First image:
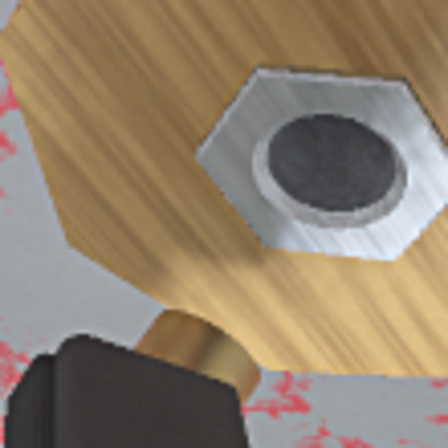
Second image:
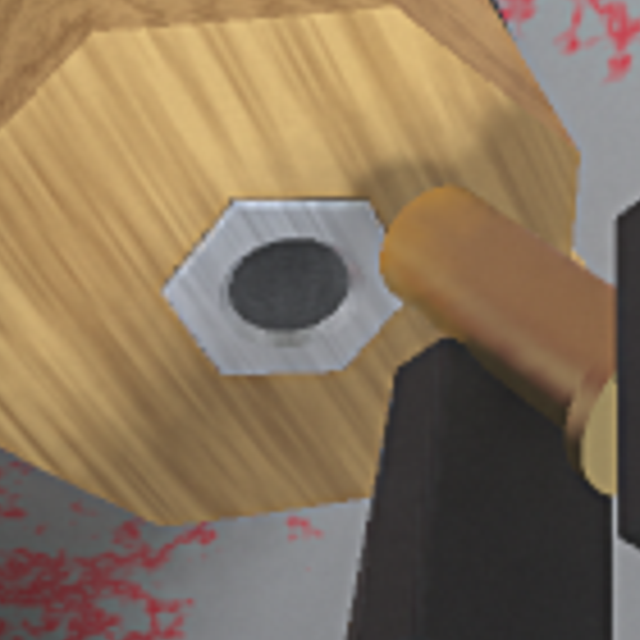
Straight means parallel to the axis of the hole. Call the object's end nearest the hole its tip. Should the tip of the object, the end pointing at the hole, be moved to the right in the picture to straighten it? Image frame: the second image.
Yes

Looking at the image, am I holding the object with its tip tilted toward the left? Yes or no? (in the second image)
Yes

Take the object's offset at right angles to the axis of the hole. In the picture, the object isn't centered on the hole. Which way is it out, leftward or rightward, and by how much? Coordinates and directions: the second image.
Rightward, 14.3 mm

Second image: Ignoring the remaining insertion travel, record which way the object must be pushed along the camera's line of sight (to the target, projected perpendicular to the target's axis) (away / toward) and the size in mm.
Away, 10.1 mm

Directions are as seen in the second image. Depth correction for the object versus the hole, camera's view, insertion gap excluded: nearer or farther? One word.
farther
